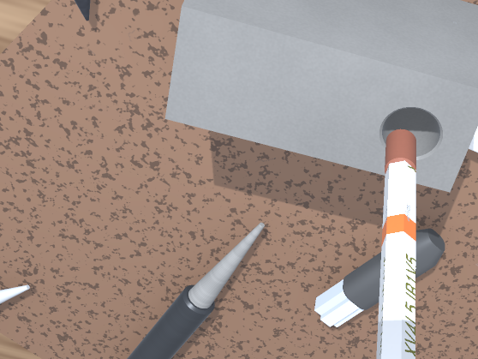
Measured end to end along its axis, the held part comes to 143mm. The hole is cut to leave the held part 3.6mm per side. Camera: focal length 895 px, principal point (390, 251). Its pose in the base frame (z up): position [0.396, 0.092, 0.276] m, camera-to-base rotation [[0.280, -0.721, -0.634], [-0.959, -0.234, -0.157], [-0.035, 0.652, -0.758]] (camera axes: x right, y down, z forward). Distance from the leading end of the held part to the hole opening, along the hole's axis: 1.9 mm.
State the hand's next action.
It's lined up and straight, so slide it straight in.
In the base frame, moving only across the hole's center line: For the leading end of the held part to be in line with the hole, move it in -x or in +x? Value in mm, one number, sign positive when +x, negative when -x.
1
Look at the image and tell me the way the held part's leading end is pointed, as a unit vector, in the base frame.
[0.00, 0.01, -1.00]
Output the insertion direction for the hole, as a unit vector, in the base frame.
[0.00, 0.00, -1.00]
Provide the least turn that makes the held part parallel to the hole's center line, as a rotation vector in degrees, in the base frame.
[-1, 0, 0]
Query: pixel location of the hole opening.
(411, 134)
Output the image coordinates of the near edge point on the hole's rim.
(412, 109)
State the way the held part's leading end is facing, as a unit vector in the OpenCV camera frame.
[0.02, -0.66, 0.75]
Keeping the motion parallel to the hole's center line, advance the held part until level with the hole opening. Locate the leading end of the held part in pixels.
(401, 135)
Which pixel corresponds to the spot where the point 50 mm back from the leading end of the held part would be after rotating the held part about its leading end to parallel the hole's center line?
(395, 271)
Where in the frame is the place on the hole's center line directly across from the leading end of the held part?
(410, 138)
